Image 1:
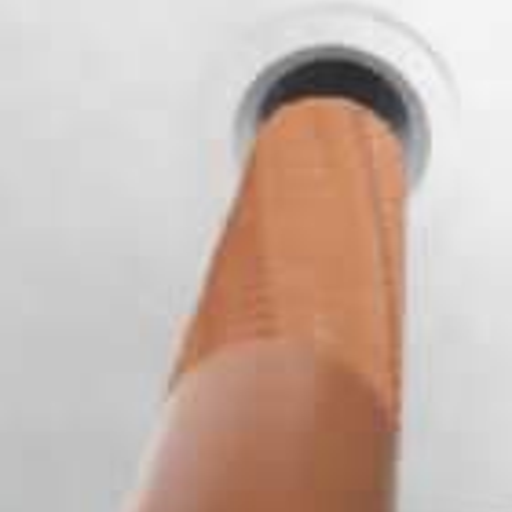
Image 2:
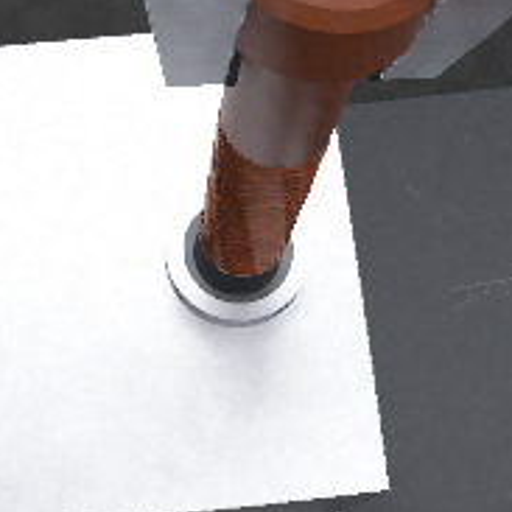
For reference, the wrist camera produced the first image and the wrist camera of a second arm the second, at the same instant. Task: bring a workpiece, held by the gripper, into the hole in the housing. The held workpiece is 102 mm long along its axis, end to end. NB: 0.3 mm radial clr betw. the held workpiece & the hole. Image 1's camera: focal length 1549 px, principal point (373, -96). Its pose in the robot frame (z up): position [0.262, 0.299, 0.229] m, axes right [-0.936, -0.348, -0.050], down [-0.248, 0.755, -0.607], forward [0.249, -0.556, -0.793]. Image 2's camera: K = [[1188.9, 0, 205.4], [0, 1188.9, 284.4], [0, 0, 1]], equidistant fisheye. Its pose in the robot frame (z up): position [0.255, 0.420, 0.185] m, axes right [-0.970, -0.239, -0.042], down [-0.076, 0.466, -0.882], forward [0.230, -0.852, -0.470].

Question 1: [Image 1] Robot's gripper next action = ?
It's lined up and straight, so push it straight in.
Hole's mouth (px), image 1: (331, 140)
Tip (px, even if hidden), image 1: (326, 173)
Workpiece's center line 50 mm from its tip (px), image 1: (280, 430)
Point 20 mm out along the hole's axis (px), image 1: (319, 212)
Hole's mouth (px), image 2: (238, 249)
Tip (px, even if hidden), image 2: (243, 235)
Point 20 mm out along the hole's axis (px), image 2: (248, 214)
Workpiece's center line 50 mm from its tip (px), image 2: (275, 123)
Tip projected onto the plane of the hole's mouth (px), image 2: (238, 250)
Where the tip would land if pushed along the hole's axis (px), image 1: (331, 142)
